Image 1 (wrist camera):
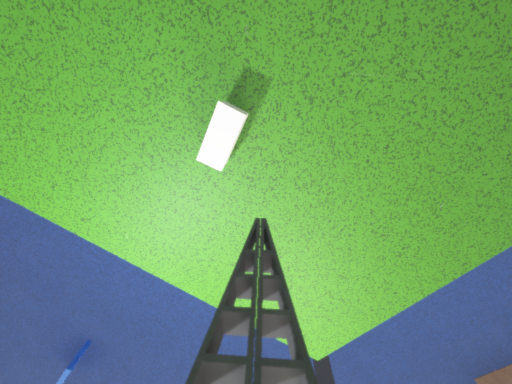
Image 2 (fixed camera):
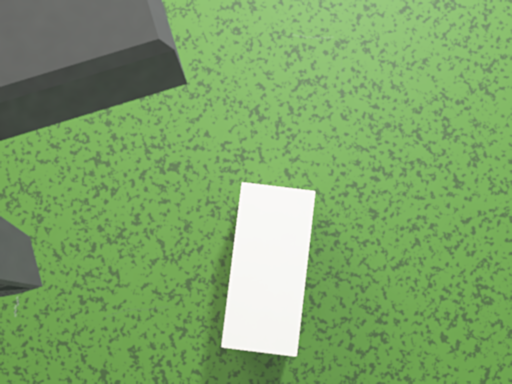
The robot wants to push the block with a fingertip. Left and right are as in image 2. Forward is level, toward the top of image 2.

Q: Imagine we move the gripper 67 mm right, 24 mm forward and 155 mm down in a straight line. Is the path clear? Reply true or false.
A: false
